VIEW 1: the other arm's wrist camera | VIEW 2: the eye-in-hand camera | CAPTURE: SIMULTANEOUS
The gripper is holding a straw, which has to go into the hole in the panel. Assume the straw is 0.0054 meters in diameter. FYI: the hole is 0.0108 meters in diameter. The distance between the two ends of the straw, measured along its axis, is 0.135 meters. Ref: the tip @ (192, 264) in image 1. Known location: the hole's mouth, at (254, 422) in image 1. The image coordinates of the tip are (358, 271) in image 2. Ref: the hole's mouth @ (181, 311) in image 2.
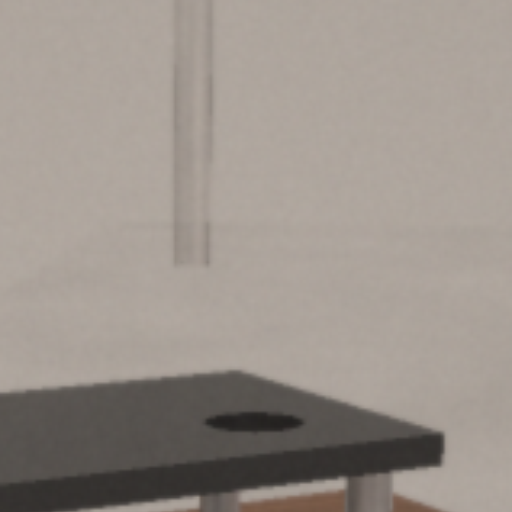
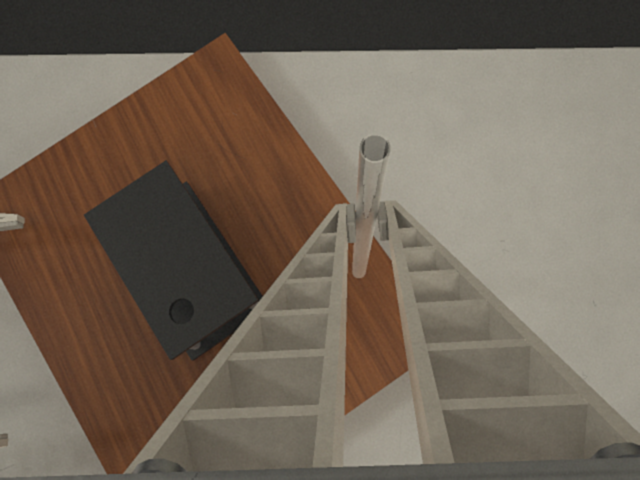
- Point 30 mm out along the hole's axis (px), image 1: (257, 136)
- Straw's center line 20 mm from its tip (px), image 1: (193, 120)
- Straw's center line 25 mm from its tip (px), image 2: (360, 260)
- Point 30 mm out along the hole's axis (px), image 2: (156, 303)
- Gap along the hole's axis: 7.8 mm
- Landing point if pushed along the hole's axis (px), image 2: (359, 274)
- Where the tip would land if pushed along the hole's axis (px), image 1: (192, 318)
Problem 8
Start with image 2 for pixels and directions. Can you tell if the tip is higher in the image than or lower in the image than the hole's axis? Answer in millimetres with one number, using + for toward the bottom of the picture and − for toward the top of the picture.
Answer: -14.7
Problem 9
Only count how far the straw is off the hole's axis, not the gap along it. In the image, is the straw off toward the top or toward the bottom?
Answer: Top
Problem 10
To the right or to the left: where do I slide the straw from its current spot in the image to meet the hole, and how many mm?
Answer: To the left, 74.6 mm
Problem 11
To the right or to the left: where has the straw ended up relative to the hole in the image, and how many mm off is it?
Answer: To the right, 74.6 mm
